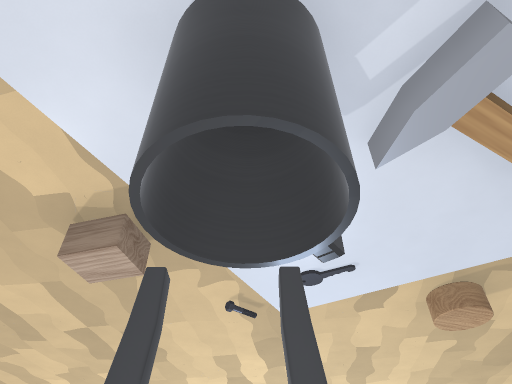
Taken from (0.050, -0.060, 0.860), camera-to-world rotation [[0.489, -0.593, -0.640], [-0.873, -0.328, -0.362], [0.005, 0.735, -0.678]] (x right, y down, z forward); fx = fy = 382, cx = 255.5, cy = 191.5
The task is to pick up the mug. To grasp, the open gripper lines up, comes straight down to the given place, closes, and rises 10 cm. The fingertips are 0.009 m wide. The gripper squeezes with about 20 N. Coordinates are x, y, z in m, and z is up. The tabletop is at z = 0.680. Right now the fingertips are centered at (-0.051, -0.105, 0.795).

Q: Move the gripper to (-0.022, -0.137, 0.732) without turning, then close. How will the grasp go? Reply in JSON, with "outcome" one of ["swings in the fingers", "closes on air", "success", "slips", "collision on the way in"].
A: {"outcome": "success"}
